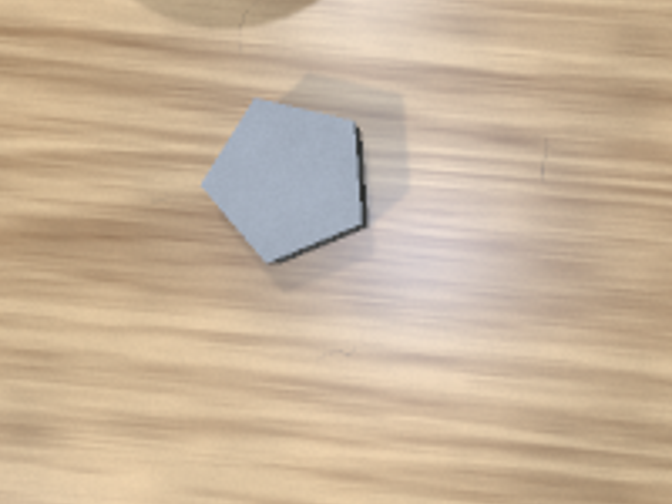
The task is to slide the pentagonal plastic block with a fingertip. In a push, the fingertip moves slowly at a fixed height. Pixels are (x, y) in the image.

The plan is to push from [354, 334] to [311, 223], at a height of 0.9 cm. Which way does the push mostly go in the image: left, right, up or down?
up

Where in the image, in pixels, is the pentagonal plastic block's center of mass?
[293, 181]

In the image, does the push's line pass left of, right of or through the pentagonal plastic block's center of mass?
Through it

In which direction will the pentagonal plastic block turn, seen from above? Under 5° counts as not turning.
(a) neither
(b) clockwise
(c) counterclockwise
a
